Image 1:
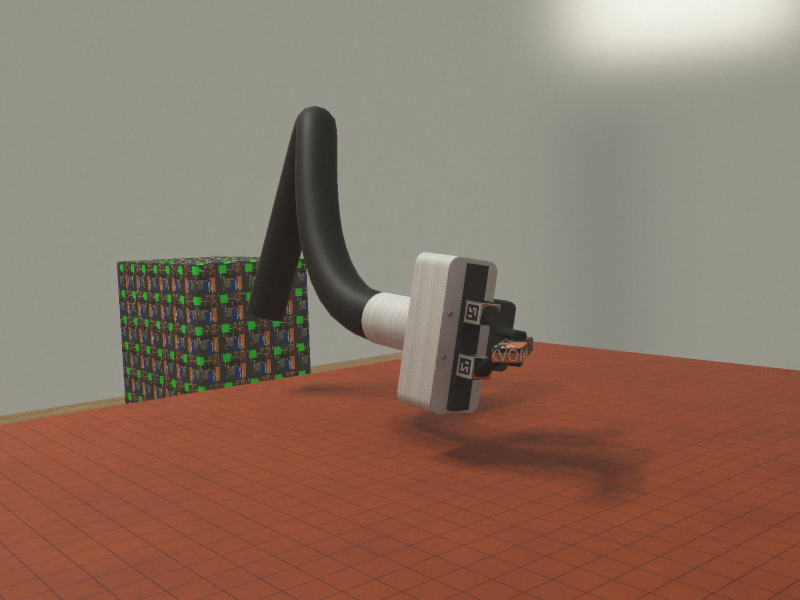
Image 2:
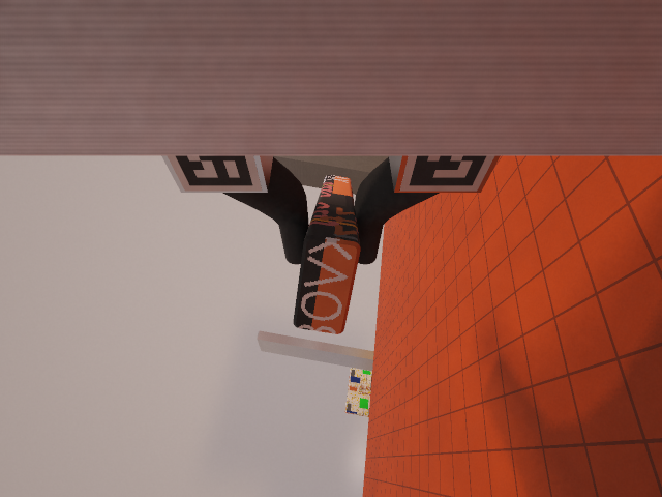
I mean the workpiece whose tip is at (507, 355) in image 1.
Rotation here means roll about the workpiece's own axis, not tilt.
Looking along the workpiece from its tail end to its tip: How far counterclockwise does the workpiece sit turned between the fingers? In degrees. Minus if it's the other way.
-9
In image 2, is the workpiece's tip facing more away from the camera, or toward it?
away
